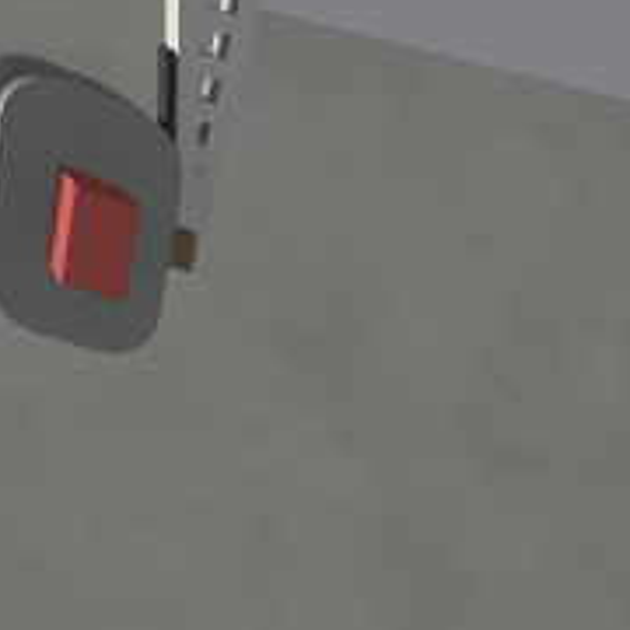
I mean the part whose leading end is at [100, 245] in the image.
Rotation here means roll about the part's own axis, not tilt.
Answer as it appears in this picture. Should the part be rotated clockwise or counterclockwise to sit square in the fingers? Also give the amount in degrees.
counterclockwise, 9°
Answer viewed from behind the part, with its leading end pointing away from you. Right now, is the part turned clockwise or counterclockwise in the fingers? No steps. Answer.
counterclockwise
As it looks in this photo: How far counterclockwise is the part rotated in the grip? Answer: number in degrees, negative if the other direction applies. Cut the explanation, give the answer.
-9
